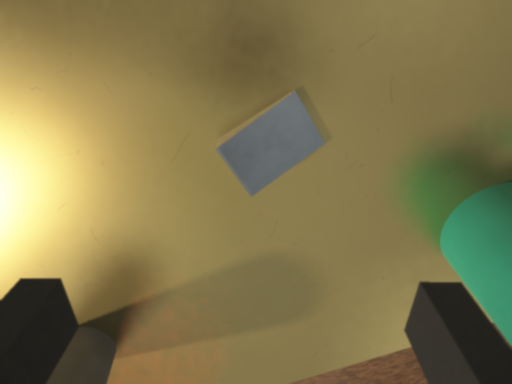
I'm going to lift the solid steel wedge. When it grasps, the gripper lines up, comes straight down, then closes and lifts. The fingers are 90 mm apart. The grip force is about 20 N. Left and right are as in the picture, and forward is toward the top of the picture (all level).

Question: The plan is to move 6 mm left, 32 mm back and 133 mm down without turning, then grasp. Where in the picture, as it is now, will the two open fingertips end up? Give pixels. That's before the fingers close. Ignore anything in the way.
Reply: (176, 182) and (310, 183)

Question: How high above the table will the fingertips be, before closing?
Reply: 15 mm

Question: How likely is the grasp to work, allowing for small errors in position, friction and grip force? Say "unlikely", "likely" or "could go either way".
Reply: unlikely

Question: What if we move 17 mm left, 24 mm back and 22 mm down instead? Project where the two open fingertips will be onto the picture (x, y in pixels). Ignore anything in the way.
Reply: (73, 300) and (321, 303)

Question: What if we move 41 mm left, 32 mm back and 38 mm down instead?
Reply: (42, 282) and (255, 284)

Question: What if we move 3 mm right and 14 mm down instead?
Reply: (106, 265) and (402, 267)

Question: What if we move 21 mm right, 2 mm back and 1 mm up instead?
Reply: (151, 306) and (489, 310)

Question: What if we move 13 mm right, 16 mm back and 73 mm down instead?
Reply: (183, 208) and (368, 209)

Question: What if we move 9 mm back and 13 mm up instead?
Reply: (56, 367) and (422, 372)
